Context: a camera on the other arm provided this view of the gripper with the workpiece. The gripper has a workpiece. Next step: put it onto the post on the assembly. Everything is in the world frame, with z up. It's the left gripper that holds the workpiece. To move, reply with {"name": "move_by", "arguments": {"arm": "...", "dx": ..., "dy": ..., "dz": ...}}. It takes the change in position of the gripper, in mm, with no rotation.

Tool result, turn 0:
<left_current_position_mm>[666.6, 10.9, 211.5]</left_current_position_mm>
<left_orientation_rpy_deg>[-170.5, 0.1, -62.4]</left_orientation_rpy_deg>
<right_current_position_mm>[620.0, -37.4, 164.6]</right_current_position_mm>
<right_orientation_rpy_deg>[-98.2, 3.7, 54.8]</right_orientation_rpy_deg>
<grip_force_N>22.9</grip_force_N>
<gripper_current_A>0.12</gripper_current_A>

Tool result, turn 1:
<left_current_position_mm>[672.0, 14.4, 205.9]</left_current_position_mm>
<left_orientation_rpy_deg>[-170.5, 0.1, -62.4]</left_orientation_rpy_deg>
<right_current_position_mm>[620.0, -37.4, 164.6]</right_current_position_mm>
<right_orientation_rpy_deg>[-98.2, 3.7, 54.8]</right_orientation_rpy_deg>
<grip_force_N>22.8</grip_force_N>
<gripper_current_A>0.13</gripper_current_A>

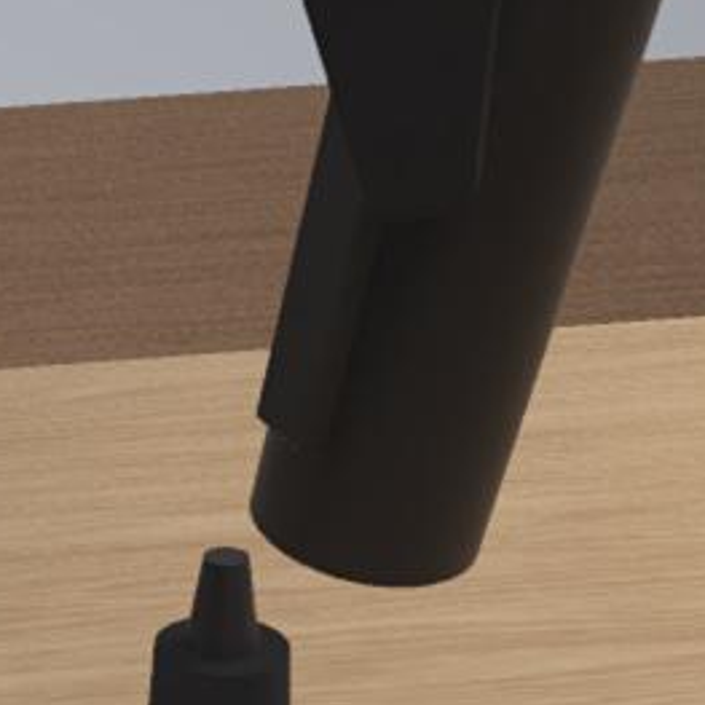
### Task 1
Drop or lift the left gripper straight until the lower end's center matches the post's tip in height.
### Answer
{"name": "move_by", "arguments": {"arm": "left", "dx": 0.0, "dy": 0.0, "dz": -7.3}}
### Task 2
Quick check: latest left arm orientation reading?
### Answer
[-170.5, 0.1, -62.4]
